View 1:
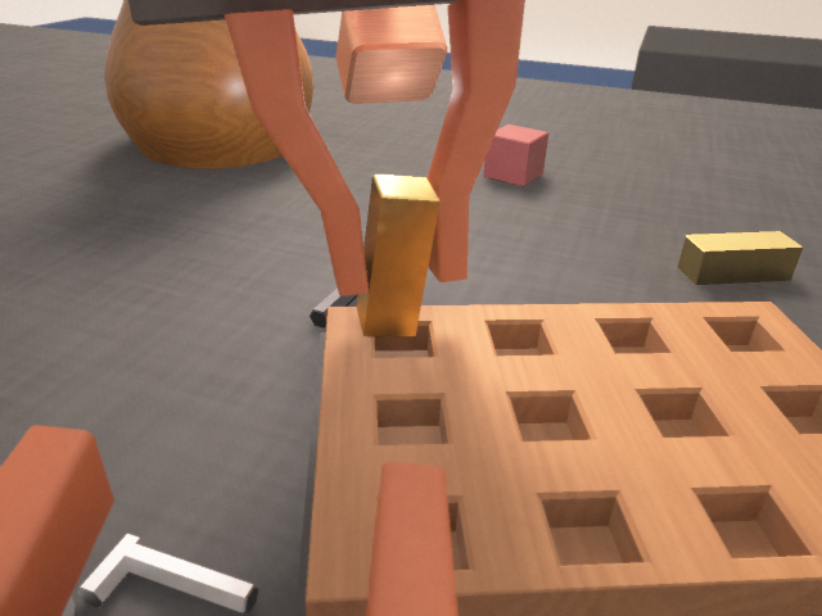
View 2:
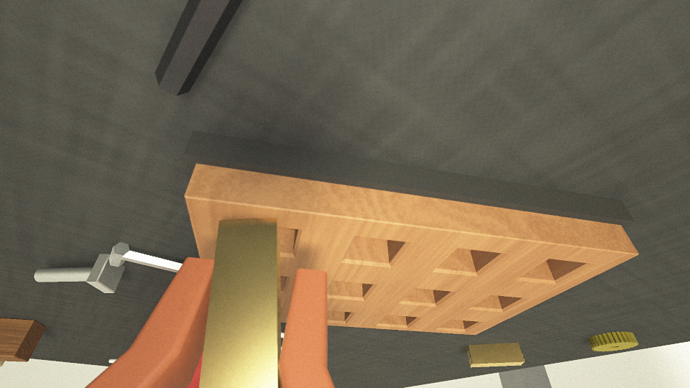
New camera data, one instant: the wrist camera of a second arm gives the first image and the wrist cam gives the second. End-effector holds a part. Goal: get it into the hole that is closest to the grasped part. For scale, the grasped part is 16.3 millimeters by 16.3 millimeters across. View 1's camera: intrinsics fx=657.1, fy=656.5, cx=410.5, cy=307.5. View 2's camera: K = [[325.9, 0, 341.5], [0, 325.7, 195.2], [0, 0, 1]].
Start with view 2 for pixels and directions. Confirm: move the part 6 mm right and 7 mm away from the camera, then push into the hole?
No. Swing the part's rear end 7 degrees left, pivoting on its tip. Twist it 8 degrees clockwise, as seen from its rear end. Then make that move, and push it straight in.
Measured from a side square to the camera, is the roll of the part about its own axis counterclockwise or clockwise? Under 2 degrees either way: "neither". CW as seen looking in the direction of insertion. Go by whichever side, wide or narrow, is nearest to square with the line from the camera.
Counterclockwise
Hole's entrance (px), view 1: (403, 338)
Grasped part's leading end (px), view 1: (385, 322)
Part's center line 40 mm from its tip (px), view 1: (402, 205)
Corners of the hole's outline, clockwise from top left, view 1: (373, 323), (428, 322), (434, 354), (375, 355)
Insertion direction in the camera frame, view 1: [-0.03, 0.85, 0.52]
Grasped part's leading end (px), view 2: (252, 231)
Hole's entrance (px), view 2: (268, 241)
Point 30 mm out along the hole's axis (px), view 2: (254, 336)
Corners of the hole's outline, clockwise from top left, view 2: (241, 224), (298, 231), (292, 256), (241, 251)
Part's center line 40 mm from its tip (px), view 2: (244, 377)
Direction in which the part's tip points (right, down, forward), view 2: [-0.12, -0.80, 0.58]
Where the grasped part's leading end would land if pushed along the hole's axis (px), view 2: (252, 228)
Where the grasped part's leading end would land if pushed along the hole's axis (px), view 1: (385, 326)
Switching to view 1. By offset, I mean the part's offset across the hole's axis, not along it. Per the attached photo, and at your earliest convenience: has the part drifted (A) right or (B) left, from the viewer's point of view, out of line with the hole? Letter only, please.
B
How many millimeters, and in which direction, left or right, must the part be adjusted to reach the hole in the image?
6 mm, right
